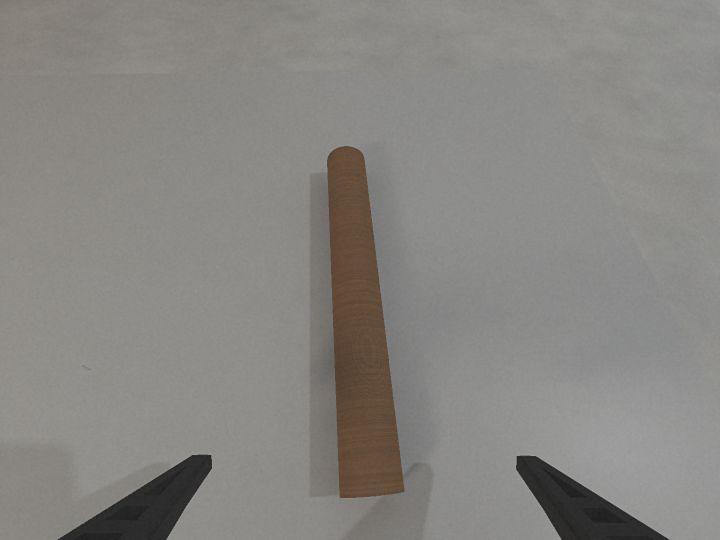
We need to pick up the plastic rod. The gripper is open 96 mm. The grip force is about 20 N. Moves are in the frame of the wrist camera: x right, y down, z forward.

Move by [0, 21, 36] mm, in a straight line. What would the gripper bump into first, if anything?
The table

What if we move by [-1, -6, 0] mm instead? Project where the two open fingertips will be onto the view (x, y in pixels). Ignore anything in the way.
[207, 441] and [511, 442]

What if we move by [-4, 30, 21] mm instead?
[225, 507] and [479, 508]

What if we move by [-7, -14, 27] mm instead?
[224, 387] and [465, 387]

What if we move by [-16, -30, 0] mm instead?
[162, 365] and [466, 366]

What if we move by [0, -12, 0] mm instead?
[212, 423] and [516, 424]
